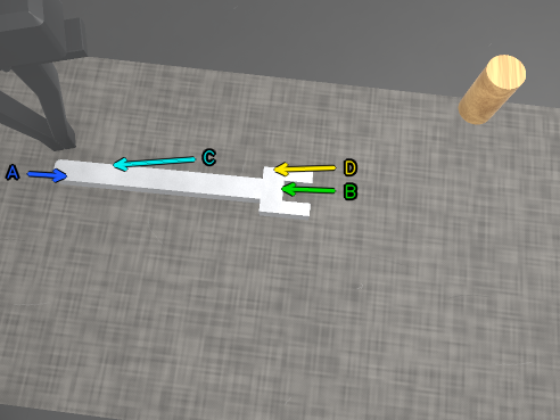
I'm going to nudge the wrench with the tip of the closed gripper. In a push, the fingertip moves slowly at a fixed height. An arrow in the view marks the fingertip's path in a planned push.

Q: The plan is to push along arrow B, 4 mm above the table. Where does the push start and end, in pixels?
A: From (333, 190) to (284, 188)

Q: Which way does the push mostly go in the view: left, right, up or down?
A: left

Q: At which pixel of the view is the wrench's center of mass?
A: (195, 184)

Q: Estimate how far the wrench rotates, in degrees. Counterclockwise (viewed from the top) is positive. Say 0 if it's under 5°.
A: 0
